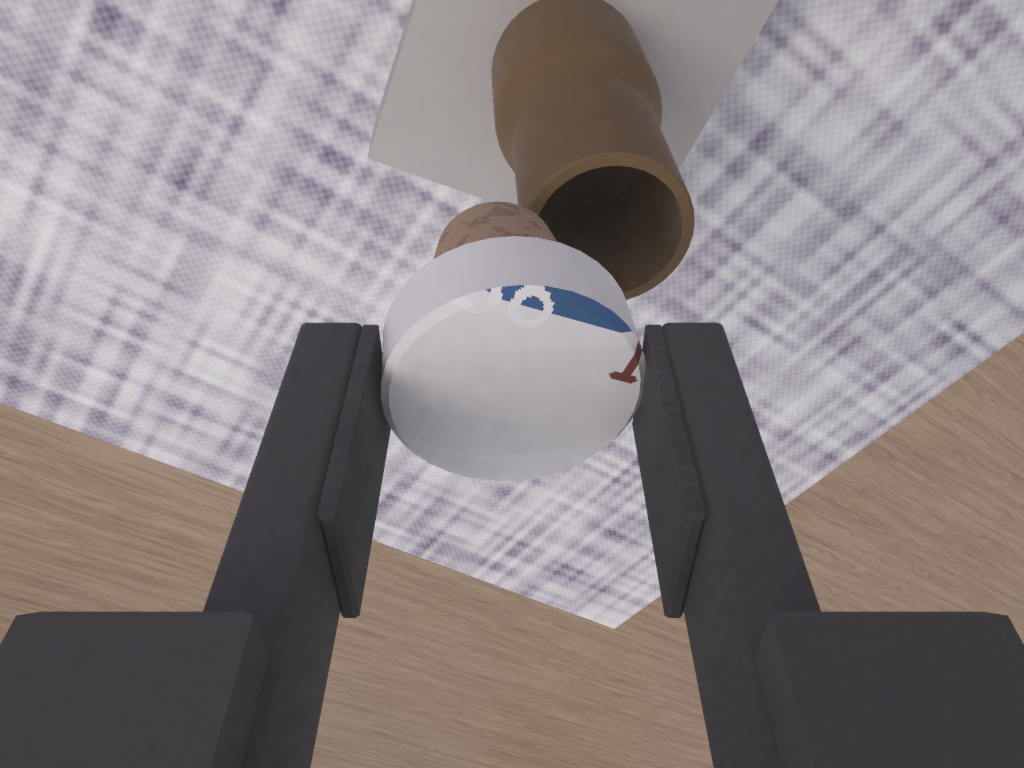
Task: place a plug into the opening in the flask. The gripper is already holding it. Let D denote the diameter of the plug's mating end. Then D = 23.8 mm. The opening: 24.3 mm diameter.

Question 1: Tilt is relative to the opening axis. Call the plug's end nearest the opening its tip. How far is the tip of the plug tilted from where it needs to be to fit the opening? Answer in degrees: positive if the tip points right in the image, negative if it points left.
-3°

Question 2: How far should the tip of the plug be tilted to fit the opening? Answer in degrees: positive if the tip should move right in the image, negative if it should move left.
+3°

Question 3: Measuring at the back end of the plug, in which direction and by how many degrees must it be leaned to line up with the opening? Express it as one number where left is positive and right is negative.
+3°

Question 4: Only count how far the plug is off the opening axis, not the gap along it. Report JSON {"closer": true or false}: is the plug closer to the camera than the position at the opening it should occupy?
{"closer": true}

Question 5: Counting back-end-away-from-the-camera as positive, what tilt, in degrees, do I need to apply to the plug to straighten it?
-2 degrees

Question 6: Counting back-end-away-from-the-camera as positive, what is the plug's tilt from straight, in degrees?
2 degrees

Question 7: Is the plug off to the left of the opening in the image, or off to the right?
It's off to the left.

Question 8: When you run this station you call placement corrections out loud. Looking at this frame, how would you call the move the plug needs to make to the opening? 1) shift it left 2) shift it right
2
